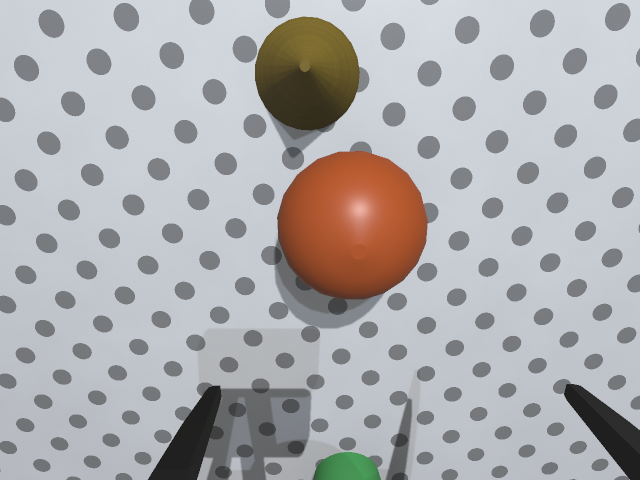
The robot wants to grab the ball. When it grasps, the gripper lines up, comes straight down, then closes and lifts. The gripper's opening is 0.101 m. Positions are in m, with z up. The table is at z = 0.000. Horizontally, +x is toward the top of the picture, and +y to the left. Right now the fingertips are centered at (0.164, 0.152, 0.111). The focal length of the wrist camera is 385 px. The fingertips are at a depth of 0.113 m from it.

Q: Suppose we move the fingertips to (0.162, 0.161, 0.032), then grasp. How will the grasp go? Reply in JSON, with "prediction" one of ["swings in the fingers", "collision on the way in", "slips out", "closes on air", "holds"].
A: {"prediction": "slips out"}

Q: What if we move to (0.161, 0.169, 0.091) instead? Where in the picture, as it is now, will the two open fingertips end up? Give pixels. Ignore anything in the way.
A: (184, 357) and (477, 355)

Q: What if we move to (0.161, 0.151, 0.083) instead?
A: (241, 343) and (519, 342)

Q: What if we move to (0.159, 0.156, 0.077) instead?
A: (231, 337) and (496, 336)

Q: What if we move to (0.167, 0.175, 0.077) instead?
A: (178, 320) and (449, 319)

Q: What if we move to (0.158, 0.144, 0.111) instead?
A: (248, 405) and (587, 404)

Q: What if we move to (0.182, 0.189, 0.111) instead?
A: (79, 337) and (445, 335)

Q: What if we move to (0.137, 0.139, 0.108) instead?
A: (268, 451) and (579, 449)
